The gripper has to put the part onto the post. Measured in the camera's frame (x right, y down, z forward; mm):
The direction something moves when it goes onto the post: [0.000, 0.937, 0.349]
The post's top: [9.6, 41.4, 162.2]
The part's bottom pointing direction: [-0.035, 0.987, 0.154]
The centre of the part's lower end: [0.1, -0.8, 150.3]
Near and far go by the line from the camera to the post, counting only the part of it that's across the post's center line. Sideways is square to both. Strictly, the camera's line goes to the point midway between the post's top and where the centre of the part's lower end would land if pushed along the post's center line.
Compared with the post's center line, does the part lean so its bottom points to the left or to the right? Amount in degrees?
2° left
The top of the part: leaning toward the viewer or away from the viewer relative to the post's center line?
away
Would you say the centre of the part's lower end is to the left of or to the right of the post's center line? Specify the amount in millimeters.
9.6 mm left
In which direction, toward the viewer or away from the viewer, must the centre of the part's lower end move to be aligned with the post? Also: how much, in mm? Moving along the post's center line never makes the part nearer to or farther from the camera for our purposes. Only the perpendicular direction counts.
3.2 mm toward
